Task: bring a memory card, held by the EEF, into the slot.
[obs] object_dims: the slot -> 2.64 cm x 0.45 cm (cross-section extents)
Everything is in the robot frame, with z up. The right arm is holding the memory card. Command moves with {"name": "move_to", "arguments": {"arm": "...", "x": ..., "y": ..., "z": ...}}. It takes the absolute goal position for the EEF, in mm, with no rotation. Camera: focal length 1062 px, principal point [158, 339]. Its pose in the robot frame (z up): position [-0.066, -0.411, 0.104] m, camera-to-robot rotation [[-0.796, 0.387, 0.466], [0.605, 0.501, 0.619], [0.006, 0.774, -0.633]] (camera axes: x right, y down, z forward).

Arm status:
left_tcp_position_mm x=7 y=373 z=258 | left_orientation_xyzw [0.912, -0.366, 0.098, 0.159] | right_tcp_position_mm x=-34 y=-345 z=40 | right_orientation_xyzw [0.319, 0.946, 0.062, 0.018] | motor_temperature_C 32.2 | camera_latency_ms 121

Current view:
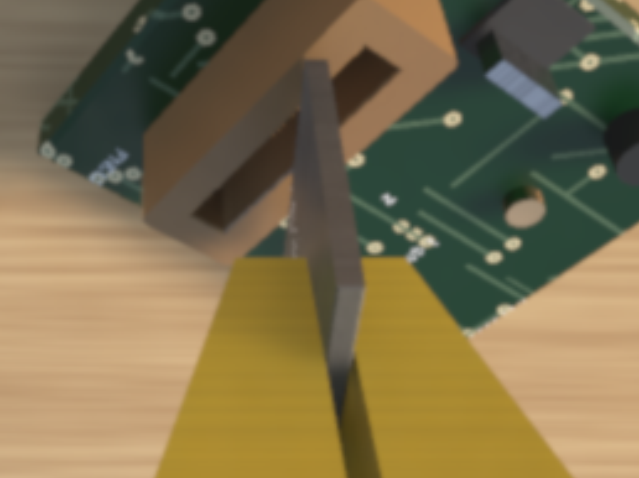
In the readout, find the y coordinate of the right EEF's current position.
-345 mm

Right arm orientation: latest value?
[0.319, 0.946, 0.062, 0.018]

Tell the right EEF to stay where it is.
{"name": "move_to", "arguments": {"arm": "right", "x": -34, "y": -345, "z": 40}}
